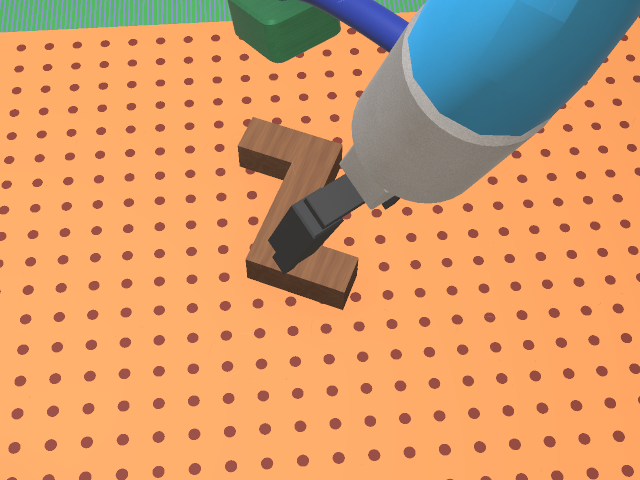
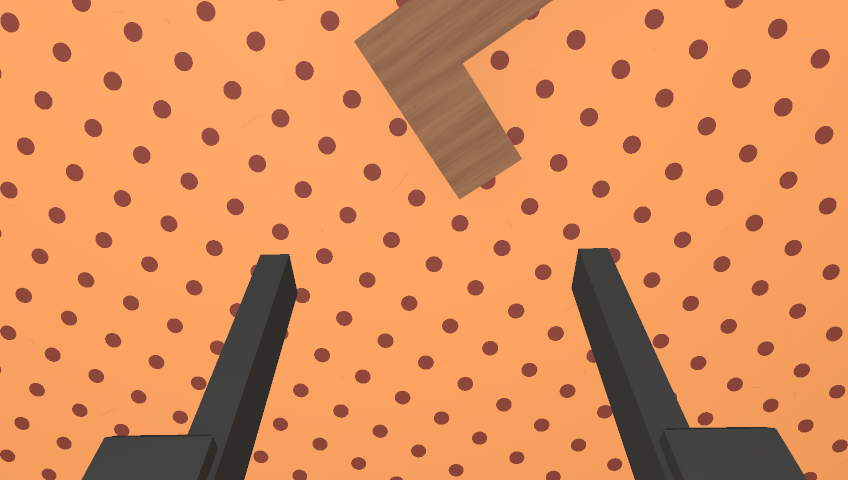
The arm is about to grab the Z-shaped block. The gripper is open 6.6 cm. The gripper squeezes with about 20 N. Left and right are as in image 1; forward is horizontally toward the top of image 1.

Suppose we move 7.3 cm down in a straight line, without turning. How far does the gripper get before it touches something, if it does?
All the way
